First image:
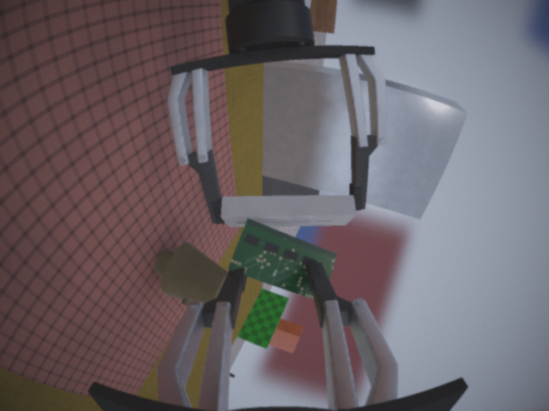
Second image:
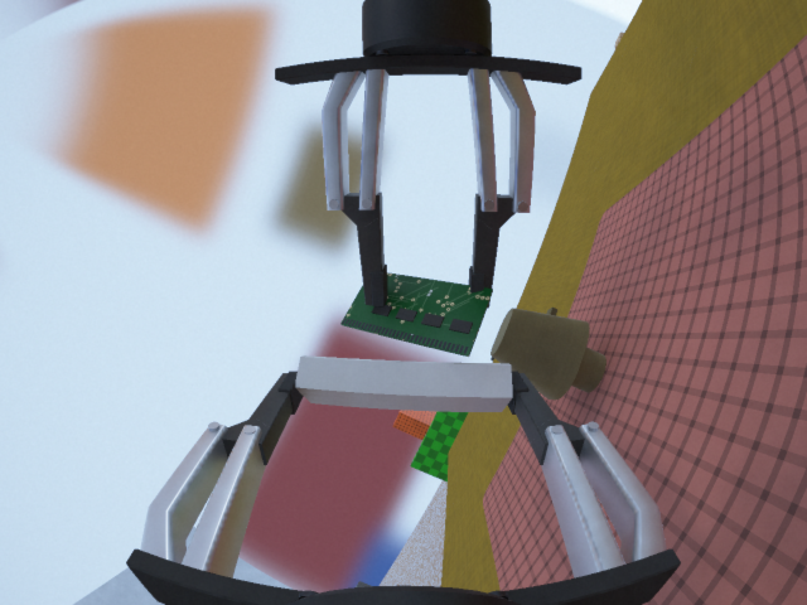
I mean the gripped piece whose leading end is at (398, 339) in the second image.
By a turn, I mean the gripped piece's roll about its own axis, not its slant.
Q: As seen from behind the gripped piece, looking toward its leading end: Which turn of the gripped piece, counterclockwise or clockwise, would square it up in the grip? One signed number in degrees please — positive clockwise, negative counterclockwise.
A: -16
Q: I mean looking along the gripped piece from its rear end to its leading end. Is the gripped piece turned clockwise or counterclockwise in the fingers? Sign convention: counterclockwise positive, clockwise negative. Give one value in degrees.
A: -16
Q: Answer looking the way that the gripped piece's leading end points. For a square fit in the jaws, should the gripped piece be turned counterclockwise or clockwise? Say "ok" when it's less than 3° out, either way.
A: counterclockwise
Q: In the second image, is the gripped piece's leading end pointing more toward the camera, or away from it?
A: toward
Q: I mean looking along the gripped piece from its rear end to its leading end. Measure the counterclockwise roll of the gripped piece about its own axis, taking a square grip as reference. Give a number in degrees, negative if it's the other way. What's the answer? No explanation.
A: -16
